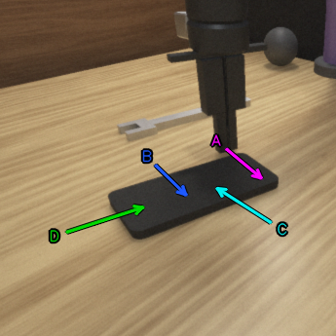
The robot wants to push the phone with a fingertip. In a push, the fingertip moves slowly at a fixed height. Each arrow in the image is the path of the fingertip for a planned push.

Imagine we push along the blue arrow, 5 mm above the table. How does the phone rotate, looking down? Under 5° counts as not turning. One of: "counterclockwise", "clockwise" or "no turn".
counterclockwise
